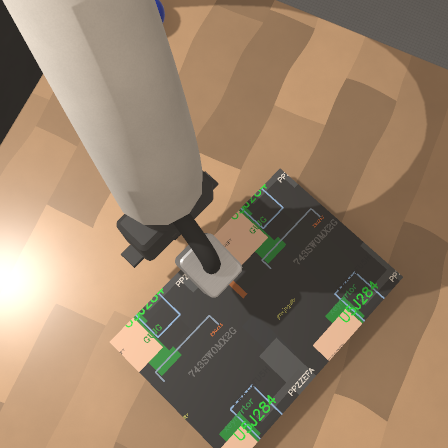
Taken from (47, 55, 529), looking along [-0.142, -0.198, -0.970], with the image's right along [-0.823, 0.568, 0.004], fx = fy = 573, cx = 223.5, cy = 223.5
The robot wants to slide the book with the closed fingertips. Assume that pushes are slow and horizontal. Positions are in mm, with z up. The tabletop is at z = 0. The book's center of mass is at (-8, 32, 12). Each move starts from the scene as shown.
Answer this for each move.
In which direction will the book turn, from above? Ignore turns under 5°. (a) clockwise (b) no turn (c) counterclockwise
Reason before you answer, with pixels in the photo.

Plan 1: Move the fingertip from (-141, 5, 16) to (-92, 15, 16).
Center of mass: (257, 310)
Path: (357, 204) to (321, 242)
The line of the push goes through the center of mass.
That leaves almost no lever to turn it.
Answer: b

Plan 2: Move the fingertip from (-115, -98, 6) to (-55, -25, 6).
Center of mass: (257, 310)
Path: (269, 138) to (262, 232)
The line of the push goes through the center of mass.
The fingertip meets that side 51° from head-on, so it slides along it, and the force ends up left of the center of mass.
That turns it clockwise.
Answer: a
